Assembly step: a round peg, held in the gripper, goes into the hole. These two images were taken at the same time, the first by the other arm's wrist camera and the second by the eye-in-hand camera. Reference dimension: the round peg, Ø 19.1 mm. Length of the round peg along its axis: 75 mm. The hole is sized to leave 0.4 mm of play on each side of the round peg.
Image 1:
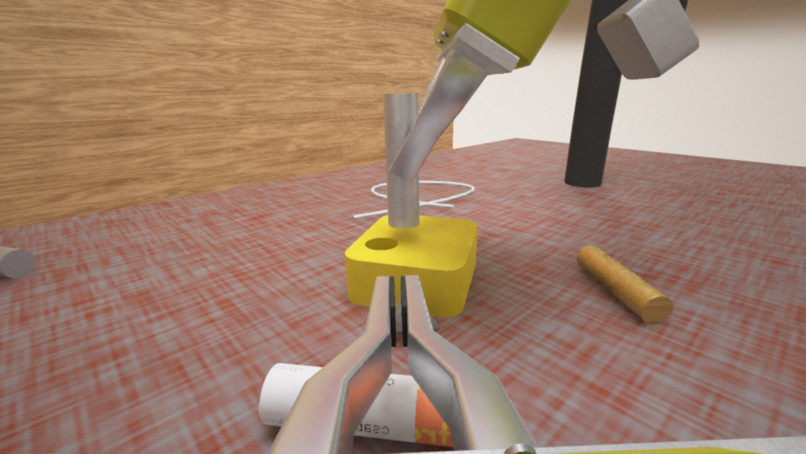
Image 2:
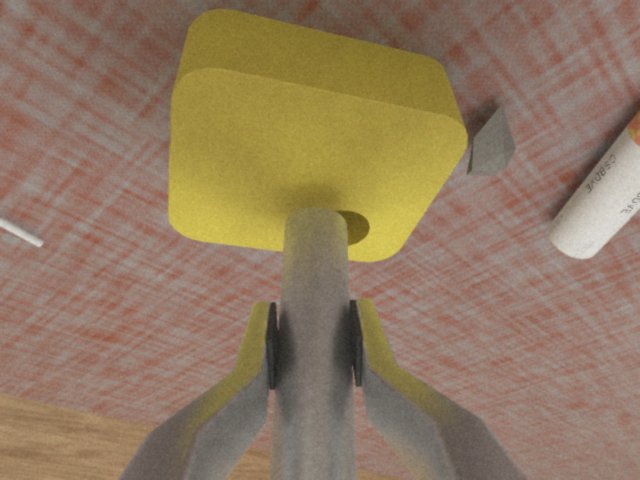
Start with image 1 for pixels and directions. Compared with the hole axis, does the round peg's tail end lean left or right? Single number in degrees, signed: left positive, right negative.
+1
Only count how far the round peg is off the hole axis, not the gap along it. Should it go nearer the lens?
Yes
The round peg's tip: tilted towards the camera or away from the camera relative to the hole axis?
towards
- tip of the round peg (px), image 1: x=403, y=223
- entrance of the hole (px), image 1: x=381, y=243
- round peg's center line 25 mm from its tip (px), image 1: x=402, y=183
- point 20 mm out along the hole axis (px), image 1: x=380, y=211
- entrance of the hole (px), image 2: x=340, y=229
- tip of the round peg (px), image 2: x=315, y=227
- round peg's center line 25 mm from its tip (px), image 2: x=315, y=299
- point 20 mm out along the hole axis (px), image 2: x=344, y=279
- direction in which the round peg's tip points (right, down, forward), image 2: [0.00, -0.80, 0.60]
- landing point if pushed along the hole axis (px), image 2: x=314, y=204
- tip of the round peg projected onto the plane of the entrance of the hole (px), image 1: x=404, y=238
